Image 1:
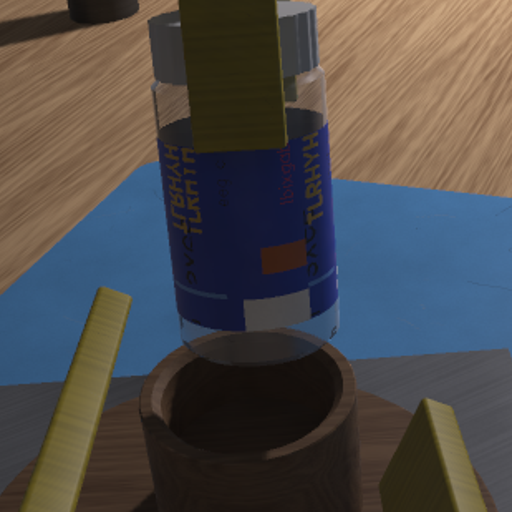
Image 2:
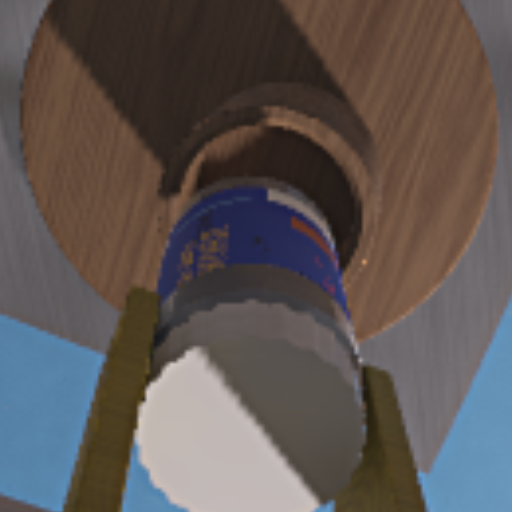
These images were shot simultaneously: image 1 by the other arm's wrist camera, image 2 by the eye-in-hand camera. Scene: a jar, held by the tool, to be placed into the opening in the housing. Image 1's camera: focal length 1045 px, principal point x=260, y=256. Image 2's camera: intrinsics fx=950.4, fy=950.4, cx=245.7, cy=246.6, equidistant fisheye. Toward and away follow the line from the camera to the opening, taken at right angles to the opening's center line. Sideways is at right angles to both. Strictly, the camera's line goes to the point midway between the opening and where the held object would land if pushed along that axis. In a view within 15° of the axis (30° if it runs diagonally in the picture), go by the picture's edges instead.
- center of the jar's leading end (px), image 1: x=260, y=334
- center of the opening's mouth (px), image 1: x=247, y=388
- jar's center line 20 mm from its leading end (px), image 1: x=253, y=255
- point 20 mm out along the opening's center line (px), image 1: x=238, y=320
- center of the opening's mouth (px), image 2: x=264, y=214
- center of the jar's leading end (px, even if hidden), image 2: x=249, y=253
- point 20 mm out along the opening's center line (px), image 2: x=249, y=240
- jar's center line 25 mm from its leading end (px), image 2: x=249, y=300
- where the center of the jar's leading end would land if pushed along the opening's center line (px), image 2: x=260, y=233
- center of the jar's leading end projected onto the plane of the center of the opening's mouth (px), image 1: x=266, y=385
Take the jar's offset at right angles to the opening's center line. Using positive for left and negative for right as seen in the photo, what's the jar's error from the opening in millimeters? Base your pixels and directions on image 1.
-5 mm
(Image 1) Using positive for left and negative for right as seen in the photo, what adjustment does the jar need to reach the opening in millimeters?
+5 mm
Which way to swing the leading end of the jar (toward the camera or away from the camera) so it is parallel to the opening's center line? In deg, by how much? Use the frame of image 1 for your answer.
11 degrees away
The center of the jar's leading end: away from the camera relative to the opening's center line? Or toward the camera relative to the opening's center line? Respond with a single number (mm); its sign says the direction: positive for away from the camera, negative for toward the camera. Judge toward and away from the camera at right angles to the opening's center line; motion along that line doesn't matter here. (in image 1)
0
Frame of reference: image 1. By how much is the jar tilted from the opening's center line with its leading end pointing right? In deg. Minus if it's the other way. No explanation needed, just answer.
-1
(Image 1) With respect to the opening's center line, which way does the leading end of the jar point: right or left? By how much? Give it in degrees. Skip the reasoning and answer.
1 degree left
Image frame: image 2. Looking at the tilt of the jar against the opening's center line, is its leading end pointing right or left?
left
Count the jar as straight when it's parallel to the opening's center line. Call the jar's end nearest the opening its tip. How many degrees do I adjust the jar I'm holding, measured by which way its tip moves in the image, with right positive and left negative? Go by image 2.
11°
